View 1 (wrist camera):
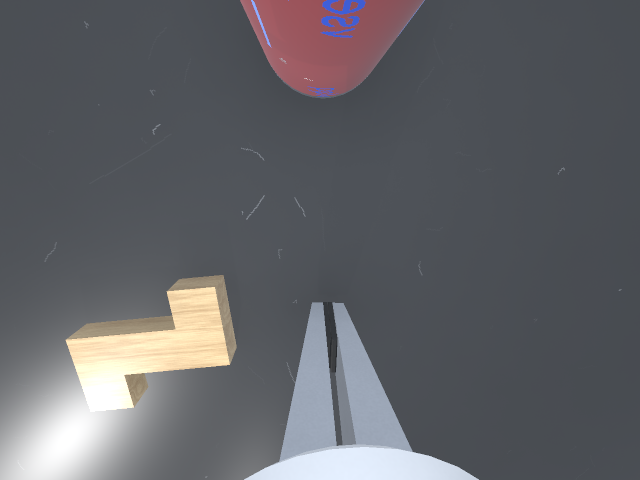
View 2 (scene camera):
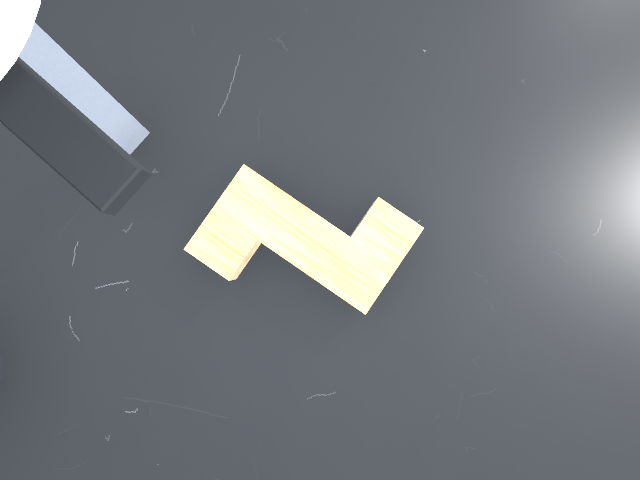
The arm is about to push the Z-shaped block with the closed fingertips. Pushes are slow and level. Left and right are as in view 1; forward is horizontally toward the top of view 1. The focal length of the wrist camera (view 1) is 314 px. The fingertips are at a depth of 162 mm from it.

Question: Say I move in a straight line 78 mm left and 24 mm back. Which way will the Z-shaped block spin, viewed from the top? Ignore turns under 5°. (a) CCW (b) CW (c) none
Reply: b
